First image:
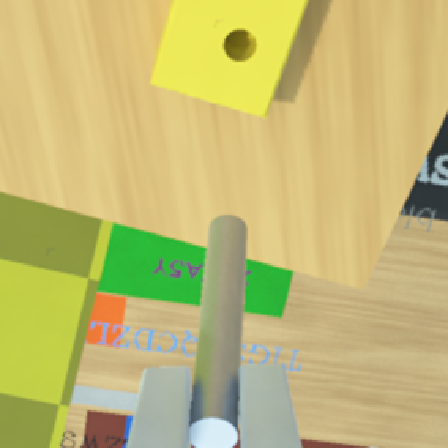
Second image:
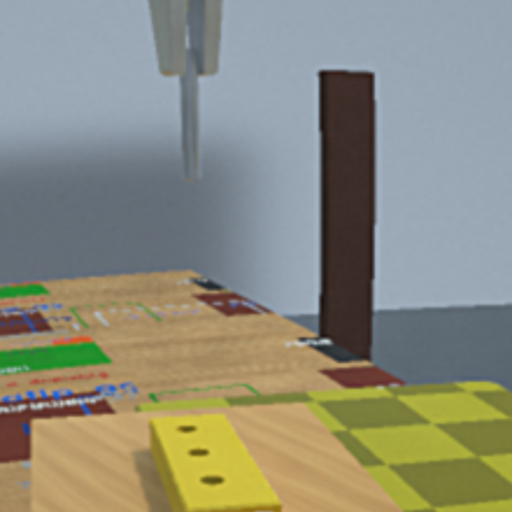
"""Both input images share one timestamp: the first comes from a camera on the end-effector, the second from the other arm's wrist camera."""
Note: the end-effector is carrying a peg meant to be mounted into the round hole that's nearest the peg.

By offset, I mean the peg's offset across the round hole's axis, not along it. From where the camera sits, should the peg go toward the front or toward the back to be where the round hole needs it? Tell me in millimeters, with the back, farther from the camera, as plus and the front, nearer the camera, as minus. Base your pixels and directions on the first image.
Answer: +1.4 mm

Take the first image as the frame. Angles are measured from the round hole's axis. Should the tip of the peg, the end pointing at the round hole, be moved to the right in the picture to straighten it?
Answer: No

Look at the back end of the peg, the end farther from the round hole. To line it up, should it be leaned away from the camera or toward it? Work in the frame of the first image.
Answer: Toward it

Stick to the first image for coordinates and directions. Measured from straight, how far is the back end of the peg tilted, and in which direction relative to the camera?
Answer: 5°, away from the camera

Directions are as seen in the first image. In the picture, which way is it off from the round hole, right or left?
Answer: left

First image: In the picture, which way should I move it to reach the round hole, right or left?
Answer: right
